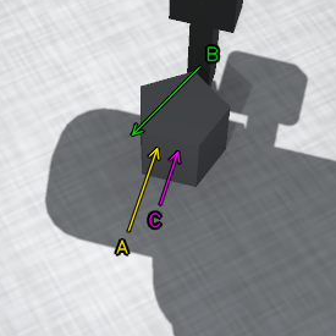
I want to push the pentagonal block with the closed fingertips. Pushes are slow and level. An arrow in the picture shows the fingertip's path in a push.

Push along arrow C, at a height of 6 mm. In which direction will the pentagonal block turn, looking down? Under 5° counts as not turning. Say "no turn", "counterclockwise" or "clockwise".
no turn
